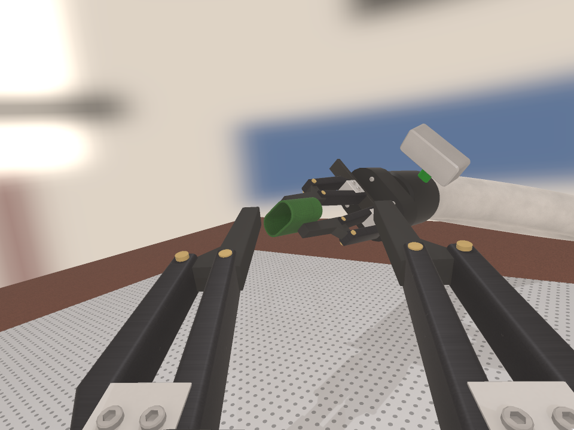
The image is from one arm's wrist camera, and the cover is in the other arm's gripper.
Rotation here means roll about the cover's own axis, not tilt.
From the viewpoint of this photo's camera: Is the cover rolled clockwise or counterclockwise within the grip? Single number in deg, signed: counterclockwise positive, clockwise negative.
-7
